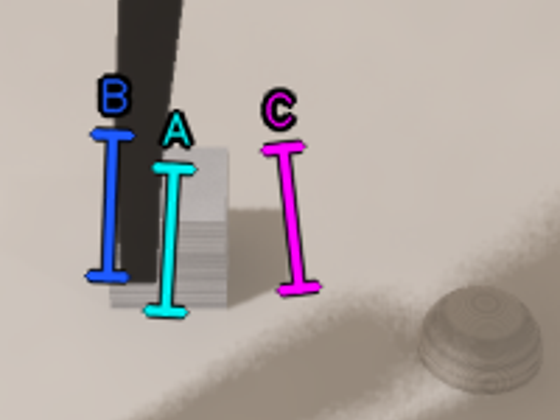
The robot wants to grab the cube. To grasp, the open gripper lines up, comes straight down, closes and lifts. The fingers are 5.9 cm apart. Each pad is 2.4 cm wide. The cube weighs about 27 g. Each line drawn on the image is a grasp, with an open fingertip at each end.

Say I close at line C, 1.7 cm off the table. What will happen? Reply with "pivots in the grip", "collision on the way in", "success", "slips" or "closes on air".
closes on air
